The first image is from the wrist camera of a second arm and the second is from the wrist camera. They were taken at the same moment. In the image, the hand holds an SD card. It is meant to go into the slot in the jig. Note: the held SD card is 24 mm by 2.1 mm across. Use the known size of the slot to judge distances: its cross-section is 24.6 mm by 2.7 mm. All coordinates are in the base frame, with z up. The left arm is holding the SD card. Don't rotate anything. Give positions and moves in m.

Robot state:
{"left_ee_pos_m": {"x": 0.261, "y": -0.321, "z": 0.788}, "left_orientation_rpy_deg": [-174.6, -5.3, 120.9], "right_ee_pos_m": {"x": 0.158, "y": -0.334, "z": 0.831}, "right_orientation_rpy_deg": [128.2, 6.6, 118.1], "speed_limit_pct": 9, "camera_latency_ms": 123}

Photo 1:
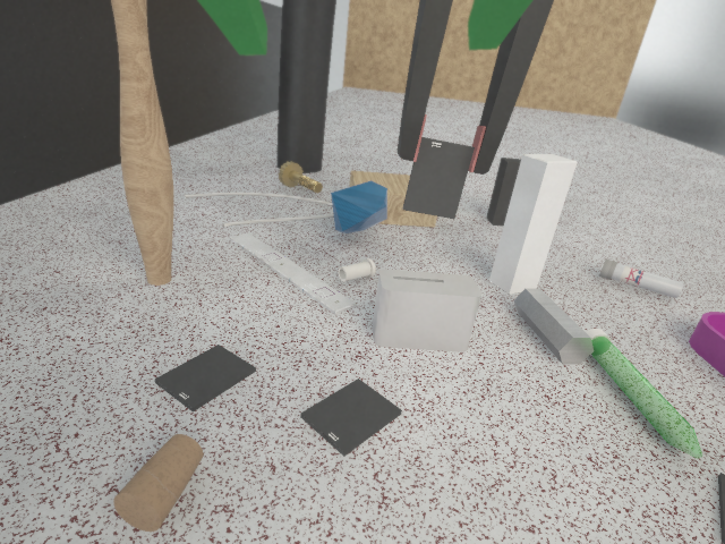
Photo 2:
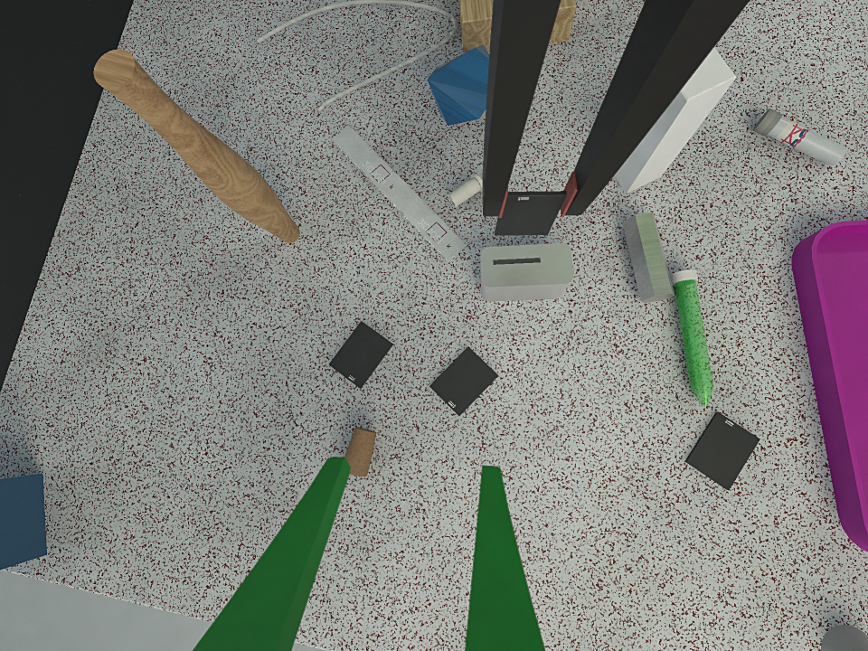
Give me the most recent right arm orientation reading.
[128.2, 6.6, 118.1]
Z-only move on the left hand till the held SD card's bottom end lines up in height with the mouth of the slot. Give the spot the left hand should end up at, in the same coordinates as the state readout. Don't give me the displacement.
{"x": 0.261, "y": -0.321, "z": 0.756}
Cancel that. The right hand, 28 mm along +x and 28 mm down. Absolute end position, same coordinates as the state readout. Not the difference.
{"x": 0.186, "y": -0.334, "z": 0.803}
